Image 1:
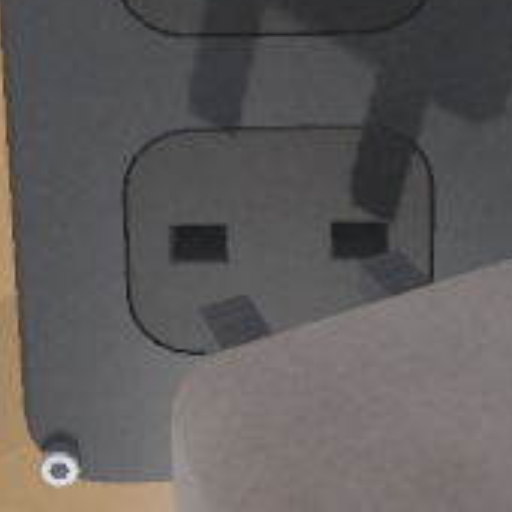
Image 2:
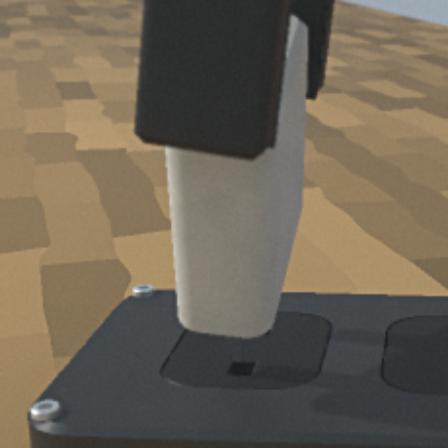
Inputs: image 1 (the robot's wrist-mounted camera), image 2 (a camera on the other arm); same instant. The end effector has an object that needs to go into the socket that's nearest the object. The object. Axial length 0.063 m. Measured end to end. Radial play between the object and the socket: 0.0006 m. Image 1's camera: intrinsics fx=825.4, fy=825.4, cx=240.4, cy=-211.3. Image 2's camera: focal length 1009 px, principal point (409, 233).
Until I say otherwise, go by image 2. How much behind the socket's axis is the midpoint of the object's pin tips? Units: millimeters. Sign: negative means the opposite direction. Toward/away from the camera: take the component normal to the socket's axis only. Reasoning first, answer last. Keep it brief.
Image 2: tip at (246, 315), socket at (251, 346)
Image 1: tip at (302, 290), socket at (279, 242)
Let g be the gap along the axis, d the offset away from image 2's camera, and s the offset to the right in image 2
s ≈ -0.9 mm
In image 2 it looks 6.8 mm out along the axis: 0.92 g + 0.4 d = 6.8
In image 1 it looks 2.5 mm across the axis (right is positive): -0.99 d - 0.14 s = 2.5
Solving: g = 8.4 mm, d = -2.4 mm
Answer: -2.4

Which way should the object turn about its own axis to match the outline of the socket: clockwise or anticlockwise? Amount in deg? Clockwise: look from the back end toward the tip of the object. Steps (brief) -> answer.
Across its tip, its midline runs from (237, 314) to (255, 316)
Matched to the socket, that would run from (236, 314) to (255, 316)
So it's rolled about 1° clockwise
Answer: 1 deg anticlockwise

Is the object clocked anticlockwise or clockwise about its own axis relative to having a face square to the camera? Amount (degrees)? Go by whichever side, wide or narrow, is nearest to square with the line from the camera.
12 deg clockwise

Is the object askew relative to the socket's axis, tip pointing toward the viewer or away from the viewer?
Away
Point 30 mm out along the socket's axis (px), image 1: (293, 444)
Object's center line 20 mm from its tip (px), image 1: (389, 402)
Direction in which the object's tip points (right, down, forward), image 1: [-0.39, -0.03, 0.92]
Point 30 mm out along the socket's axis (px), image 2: (246, 218)
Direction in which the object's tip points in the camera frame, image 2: [-0.09, 0.76, 0.64]
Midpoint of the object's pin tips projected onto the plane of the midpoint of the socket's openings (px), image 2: (247, 351)
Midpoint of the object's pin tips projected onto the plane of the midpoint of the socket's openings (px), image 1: (297, 244)
